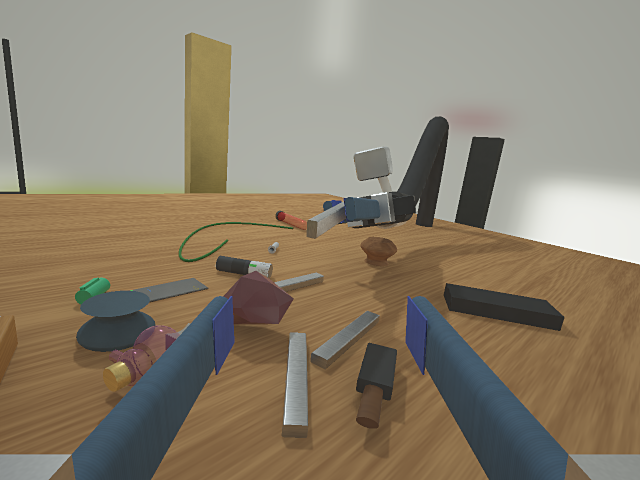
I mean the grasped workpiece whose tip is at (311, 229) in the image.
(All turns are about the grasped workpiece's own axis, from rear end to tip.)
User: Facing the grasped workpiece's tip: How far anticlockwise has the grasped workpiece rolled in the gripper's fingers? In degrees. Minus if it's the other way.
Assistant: -18
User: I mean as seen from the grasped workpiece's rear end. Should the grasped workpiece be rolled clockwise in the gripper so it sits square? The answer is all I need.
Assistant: Yes
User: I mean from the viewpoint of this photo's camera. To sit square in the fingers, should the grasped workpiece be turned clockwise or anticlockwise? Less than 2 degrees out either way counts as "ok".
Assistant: Anticlockwise
